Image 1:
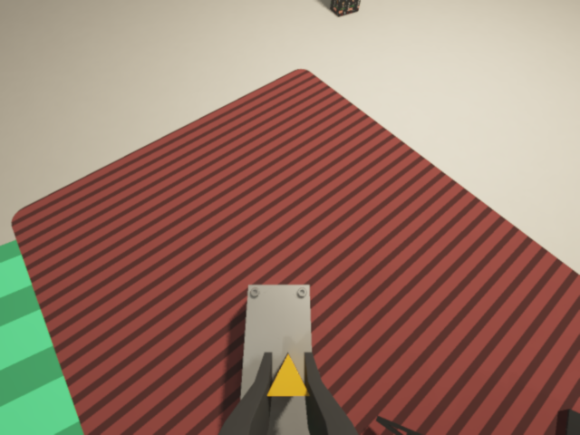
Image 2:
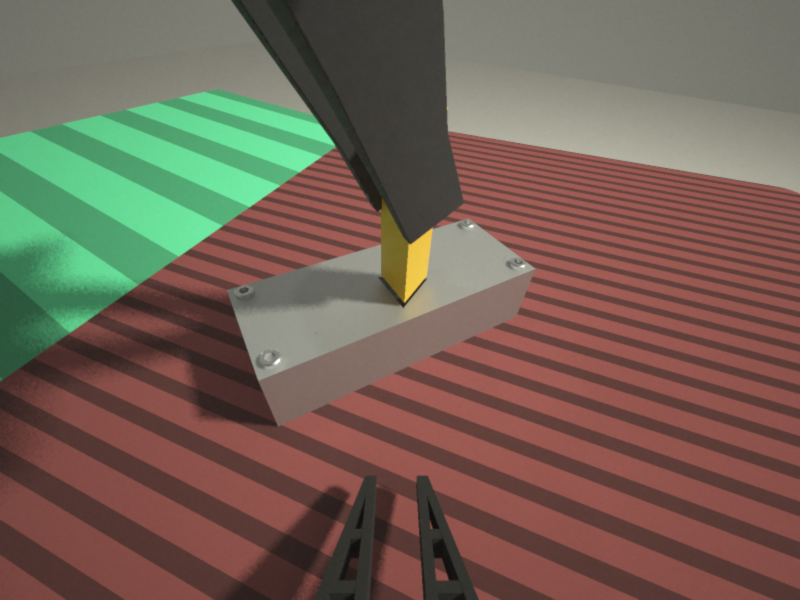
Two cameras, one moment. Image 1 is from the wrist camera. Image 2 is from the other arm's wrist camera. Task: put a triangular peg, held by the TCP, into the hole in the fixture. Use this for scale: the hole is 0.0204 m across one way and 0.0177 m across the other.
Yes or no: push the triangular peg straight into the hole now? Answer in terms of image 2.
Yes. It's lined up and straight, so slide it straight in.
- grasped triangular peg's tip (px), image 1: (288, 371)
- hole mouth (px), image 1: (287, 371)
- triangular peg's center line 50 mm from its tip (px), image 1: (288, 378)
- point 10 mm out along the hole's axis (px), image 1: (287, 373)
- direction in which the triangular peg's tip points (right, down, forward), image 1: [0.00, 0.45, 0.89]
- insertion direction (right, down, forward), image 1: [0.00, 0.45, 0.89]
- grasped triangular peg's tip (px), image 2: (404, 283)
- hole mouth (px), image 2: (402, 287)
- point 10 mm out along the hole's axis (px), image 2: (404, 267)
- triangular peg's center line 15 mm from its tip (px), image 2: (406, 252)
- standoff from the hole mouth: 1.9 mm
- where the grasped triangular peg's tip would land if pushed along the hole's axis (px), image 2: (403, 287)
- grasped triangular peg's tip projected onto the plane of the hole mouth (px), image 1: (288, 371)
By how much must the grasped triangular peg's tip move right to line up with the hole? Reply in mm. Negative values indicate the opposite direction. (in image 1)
-0.2
